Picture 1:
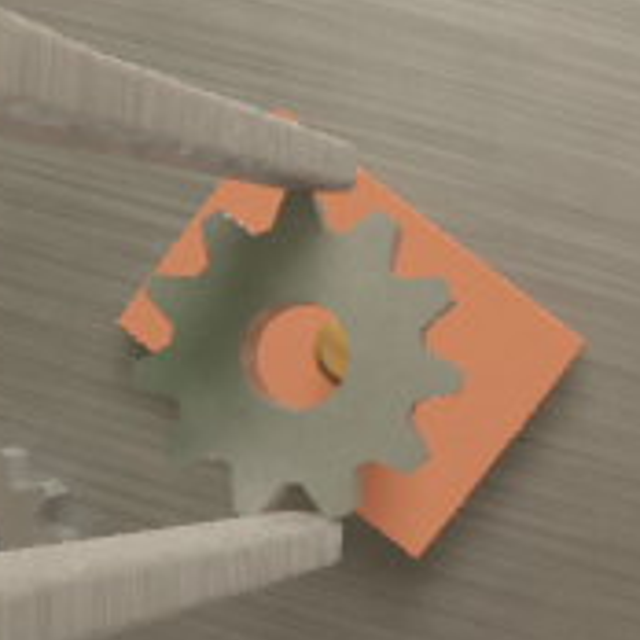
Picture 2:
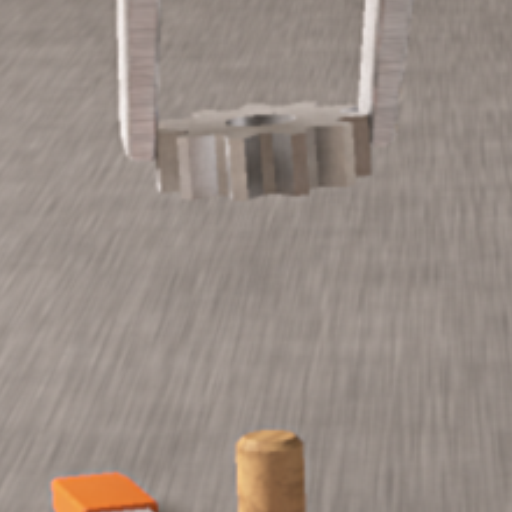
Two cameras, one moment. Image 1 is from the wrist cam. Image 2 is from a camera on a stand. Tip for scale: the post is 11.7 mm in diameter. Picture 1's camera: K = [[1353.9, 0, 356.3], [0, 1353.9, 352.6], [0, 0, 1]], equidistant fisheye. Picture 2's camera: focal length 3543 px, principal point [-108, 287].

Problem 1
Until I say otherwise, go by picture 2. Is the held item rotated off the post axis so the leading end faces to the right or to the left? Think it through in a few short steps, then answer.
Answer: Leading end at [264, 180]
10 mm back along its center line: [260, 122]
If it were straight, that would be at [262, 122]
The difference has a component of 2.1 px to the left
At about 5.89 px/mm, that's 2.1 / 5.89 = 0.4 mm
Its rear end leans asin(0.4 / 10) = 2° that way, so its leading end points to the right
Answer: right

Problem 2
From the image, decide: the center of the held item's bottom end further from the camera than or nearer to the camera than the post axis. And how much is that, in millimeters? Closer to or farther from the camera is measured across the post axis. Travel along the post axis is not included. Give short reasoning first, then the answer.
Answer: Leading end at [264, 180], post at [269, 435]
Gap along the axis ≈ 44.8 mm
Pushed straight on, it lands at [273, 436]
Its miss has a component of 0.7 px nearer to the camera
Scale that way ≈ 1.32 px/mm
Offset = 0.7 / 1.32 = 0.5 mm
Answer: nearer, 0.5 mm
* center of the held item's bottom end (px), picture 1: [307, 357]
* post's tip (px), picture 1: [351, 350]
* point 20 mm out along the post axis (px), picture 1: [336, 351]
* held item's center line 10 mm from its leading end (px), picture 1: [294, 354]
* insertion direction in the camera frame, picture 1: [0.09, -0.01, 1.00]
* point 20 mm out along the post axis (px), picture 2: [265, 322]
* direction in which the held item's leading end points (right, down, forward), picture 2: [0.09, 0.98, 0.20]
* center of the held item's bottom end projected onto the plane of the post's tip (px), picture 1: [346, 353]
